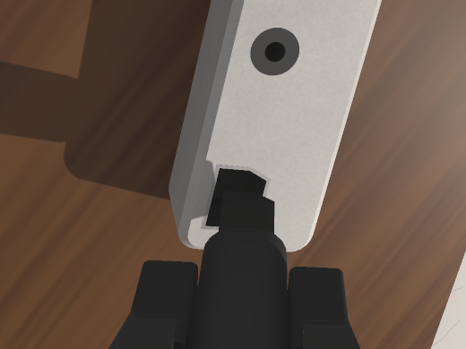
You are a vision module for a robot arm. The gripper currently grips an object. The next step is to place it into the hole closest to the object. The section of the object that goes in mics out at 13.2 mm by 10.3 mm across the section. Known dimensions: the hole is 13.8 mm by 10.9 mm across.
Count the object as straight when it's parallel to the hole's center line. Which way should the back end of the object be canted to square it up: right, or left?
It should be canted right.
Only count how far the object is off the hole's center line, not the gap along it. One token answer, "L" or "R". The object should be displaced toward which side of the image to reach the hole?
L
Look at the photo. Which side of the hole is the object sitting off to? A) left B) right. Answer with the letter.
B
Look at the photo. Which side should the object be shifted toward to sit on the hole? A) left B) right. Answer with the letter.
A
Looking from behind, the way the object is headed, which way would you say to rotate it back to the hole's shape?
Clockwise.
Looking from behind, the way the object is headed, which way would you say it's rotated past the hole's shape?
Counterclockwise.
